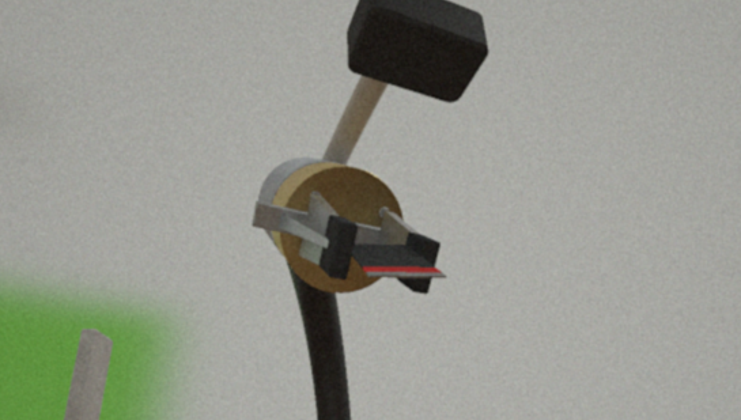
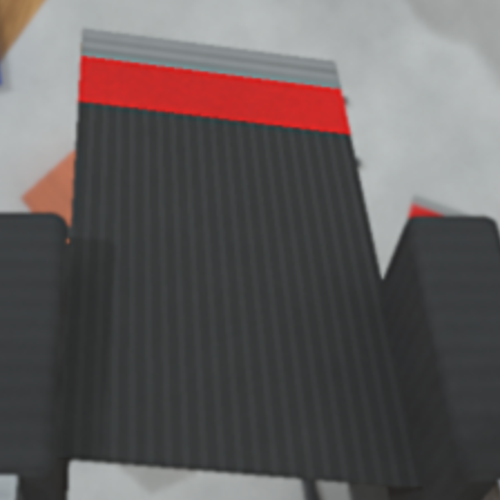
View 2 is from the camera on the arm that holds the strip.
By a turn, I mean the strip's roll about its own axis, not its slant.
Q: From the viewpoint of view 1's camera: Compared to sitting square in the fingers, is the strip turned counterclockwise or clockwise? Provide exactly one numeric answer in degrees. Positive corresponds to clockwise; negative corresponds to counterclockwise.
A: -10
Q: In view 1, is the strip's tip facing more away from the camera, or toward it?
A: toward
